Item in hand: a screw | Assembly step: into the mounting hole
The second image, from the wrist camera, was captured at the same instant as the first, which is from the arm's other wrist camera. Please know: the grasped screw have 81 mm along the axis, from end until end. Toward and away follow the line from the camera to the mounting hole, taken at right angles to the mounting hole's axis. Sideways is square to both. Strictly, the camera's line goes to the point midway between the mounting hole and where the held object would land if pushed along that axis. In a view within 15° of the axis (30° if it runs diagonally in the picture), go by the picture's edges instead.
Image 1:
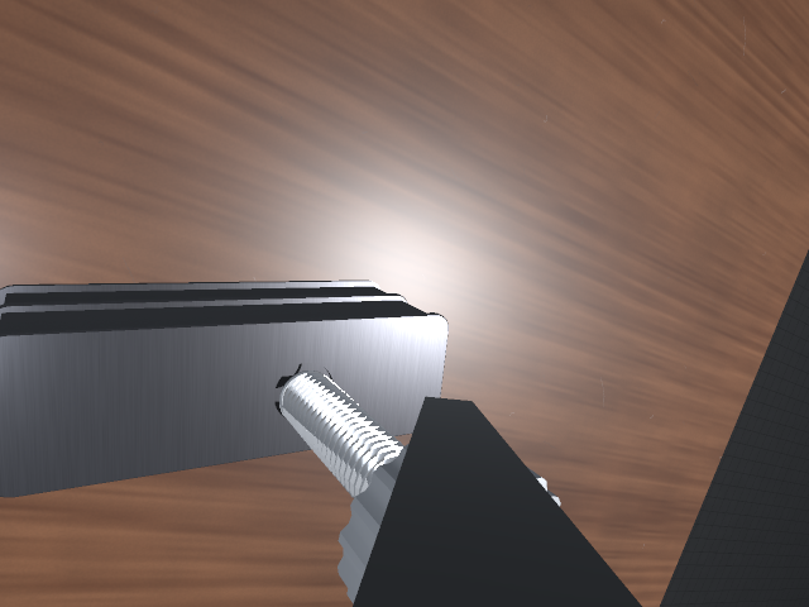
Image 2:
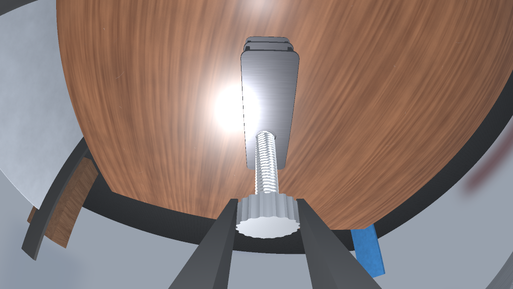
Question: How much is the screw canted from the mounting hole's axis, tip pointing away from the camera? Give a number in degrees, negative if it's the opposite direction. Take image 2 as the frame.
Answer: 0
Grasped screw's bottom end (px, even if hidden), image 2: [265, 137]
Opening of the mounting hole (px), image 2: [265, 136]
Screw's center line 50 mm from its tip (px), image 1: [391, 483]
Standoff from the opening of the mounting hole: 1.2 mm
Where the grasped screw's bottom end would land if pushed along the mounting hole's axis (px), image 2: [265, 136]
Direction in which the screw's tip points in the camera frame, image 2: [0.00, -0.69, 0.72]
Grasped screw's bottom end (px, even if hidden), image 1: [305, 395]
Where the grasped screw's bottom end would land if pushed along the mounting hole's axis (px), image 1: [304, 394]

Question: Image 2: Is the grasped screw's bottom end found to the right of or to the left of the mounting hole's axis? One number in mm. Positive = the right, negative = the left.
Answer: -0.6
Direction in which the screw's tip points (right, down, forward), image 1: [-0.49, -0.24, 0.84]

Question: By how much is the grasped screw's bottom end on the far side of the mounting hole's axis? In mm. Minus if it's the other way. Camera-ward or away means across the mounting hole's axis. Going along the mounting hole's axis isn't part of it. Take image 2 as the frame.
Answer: -0.1
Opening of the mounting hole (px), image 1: [304, 392]
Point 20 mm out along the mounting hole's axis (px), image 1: [332, 421]
